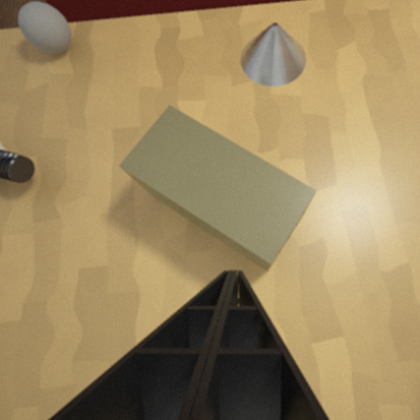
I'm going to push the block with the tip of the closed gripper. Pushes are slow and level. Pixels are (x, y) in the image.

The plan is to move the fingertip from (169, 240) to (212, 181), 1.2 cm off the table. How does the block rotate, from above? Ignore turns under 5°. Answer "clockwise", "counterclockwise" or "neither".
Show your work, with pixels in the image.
In the image, it goes mostly up.
The center of mass is at (222, 194). Projected to the push's height, it's at (225, 202).
The push's line passes left of the center of mass.
Pushing up, left of the center of mass, turns it clockwise.
Answer: clockwise
